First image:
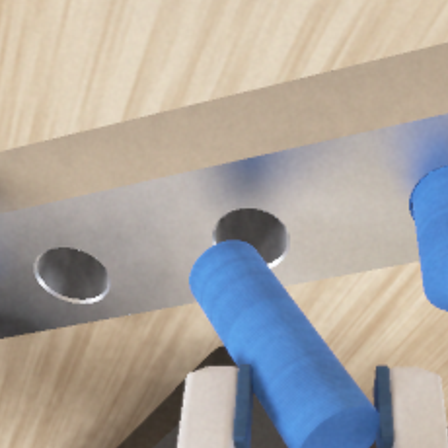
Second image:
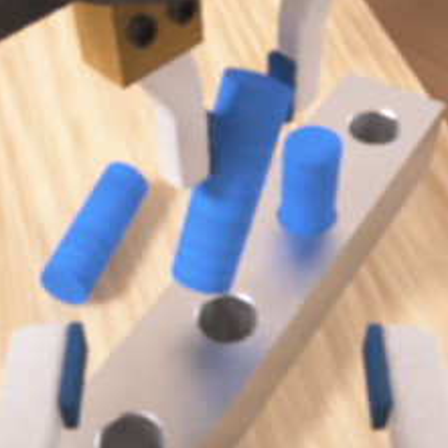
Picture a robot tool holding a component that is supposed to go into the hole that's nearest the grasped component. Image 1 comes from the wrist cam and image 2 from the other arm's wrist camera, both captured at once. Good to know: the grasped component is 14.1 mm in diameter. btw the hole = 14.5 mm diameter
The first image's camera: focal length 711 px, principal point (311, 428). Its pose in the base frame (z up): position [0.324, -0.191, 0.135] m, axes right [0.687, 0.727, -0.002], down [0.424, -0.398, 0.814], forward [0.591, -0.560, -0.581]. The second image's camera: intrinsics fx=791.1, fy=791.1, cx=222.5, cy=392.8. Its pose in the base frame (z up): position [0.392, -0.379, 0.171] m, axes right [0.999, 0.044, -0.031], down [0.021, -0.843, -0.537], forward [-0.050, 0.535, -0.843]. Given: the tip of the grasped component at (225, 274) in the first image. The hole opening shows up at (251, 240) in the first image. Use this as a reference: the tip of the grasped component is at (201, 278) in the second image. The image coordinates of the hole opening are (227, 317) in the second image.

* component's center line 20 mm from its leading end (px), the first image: (272, 342)
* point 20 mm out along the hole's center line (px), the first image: (245, 313)
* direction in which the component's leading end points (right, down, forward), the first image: [-0.46, -0.69, 0.56]
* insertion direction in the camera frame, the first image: [0.00, -0.81, 0.58]
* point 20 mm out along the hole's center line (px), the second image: (224, 260)
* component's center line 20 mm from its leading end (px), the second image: (225, 194)
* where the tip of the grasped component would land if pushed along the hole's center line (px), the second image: (204, 316)
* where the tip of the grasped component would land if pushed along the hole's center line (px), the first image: (230, 224)
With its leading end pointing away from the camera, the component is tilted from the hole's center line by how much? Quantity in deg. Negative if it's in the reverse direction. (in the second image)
-21
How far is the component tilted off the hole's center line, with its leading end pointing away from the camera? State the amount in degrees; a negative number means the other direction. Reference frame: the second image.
-21
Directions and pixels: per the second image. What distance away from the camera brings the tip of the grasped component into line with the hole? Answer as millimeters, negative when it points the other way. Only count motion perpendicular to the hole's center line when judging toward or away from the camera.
-0.5
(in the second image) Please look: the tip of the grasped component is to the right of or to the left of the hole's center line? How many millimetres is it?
left, 5.4 mm
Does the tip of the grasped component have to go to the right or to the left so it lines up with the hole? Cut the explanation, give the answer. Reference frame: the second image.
right
